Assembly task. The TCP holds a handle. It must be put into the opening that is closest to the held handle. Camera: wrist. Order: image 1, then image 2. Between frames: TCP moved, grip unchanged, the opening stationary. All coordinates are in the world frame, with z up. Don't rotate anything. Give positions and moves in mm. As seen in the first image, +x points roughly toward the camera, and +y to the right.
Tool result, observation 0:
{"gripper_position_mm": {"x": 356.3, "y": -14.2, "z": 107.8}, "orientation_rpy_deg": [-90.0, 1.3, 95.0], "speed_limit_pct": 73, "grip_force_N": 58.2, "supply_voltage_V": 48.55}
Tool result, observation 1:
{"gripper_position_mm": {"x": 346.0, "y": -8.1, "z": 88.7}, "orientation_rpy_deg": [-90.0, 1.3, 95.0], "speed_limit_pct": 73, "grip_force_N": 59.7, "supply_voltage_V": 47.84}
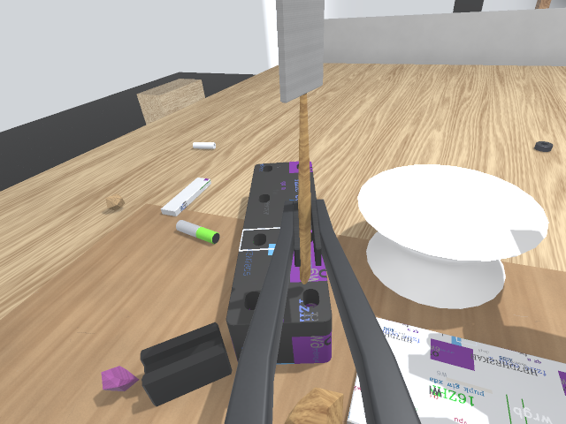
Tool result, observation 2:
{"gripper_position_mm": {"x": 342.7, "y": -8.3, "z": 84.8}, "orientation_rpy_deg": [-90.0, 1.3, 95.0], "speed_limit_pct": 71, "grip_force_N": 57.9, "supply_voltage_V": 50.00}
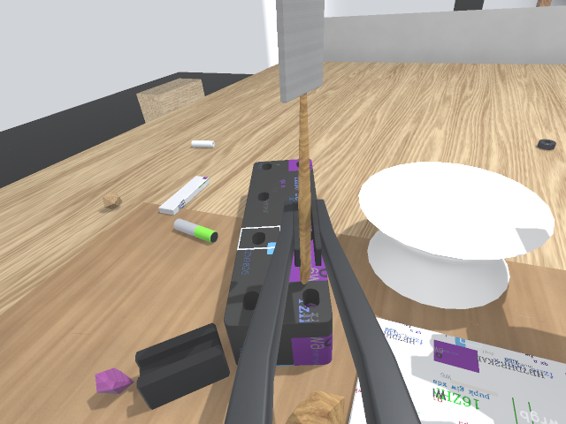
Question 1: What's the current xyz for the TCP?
{"x": 342.7, "y": -8.3, "z": 84.8}
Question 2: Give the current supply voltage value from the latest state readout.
50.00 V
